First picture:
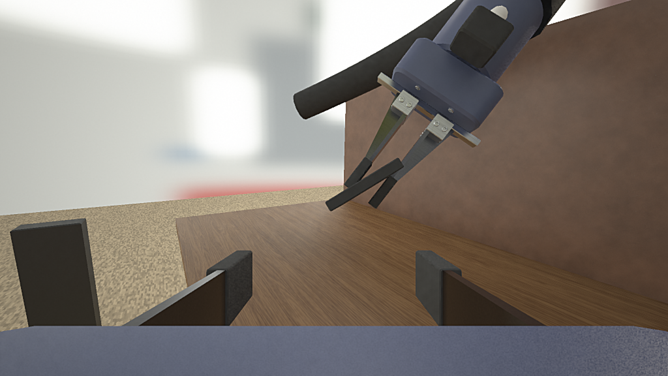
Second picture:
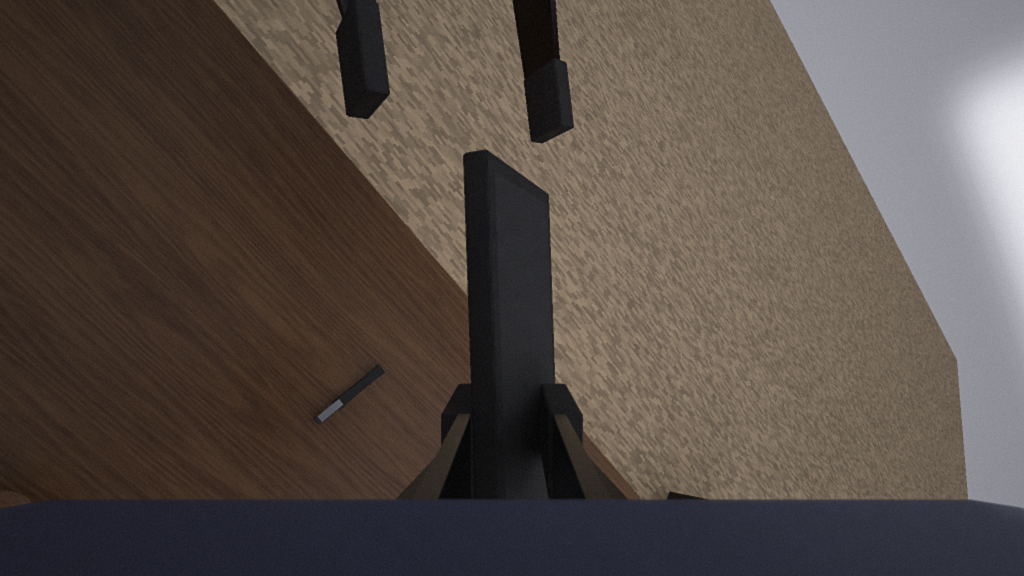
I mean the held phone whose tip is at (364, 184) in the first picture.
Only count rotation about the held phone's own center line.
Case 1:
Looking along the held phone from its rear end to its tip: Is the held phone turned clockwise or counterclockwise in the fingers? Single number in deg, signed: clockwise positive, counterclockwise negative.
-21

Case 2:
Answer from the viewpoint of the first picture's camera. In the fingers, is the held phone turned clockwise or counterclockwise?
clockwise

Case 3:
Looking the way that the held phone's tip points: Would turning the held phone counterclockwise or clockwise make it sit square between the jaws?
clockwise

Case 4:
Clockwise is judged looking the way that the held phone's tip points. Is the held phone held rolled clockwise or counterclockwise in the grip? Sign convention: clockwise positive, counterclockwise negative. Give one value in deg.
-21
